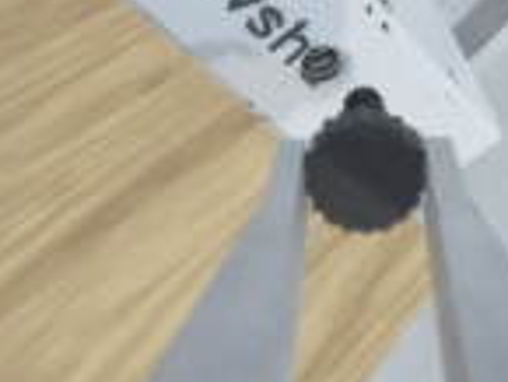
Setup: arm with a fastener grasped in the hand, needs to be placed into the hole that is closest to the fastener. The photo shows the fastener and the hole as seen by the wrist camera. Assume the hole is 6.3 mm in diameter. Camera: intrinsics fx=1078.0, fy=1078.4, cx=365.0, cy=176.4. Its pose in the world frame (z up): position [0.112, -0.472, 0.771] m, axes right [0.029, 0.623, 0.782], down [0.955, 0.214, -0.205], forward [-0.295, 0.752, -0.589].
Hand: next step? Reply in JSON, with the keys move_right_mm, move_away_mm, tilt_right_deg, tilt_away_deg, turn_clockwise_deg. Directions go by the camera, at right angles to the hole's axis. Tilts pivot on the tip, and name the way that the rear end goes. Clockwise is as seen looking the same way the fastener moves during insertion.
{"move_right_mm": -4.1, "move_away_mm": -2.3, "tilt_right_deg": 6, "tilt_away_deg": 20, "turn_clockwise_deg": 0}
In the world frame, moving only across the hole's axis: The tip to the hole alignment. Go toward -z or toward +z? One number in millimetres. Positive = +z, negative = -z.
-2.5
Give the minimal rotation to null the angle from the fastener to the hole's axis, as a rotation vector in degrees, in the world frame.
[-8, 6, 18]
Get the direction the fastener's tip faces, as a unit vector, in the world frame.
[-0.63, 0.62, -0.48]
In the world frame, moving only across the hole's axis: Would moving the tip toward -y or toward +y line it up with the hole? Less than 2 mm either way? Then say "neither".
-y
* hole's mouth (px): (322, 69)
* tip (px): (364, 105)
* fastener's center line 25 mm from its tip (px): (365, 169)
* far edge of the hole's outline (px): (328, 86)
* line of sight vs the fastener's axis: 18 deg
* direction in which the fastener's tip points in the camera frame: [-0.01, -0.37, 0.93]
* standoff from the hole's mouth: 8.3 mm
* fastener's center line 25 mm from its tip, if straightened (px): (402, 221)
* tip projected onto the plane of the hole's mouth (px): (353, 73)
